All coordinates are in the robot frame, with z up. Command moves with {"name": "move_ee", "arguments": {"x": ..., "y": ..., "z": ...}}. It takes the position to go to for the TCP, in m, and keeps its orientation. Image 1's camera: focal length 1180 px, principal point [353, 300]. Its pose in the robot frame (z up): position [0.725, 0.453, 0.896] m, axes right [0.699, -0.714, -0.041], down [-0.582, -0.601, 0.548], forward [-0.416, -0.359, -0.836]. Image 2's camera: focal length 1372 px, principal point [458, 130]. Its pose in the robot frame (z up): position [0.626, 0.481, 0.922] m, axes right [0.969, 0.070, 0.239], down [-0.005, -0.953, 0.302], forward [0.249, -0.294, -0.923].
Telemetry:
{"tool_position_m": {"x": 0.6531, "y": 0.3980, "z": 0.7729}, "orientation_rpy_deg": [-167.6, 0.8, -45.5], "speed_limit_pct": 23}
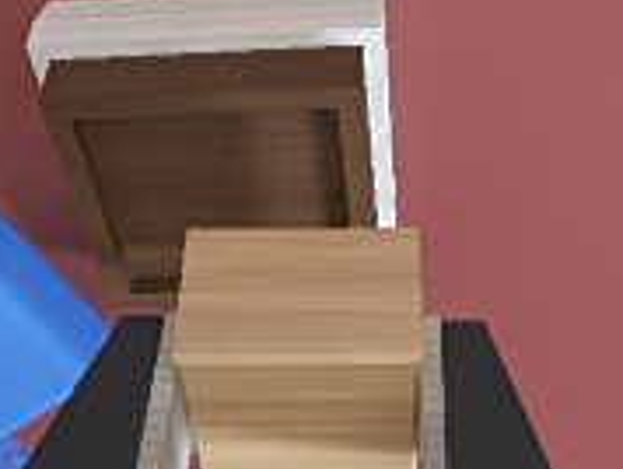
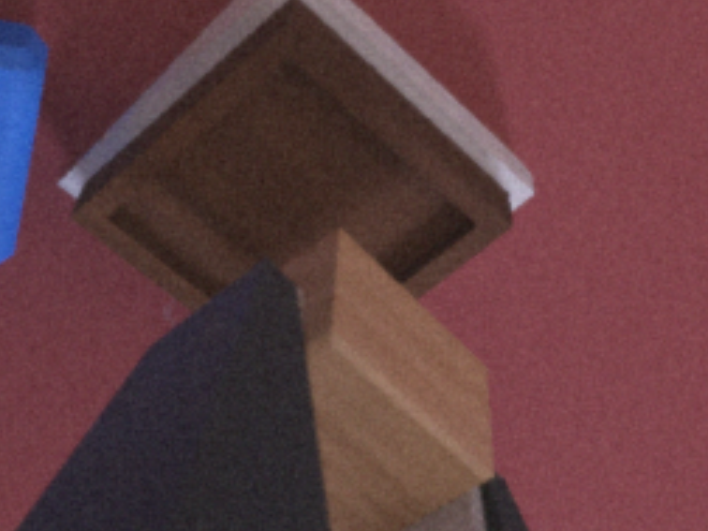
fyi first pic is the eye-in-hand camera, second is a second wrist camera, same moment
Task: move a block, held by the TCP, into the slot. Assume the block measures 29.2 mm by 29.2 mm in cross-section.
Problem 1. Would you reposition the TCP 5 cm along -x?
{"name": "move_ee", "arguments": {"x": 0.6031, "y": 0.3980, "z": 0.7729}}
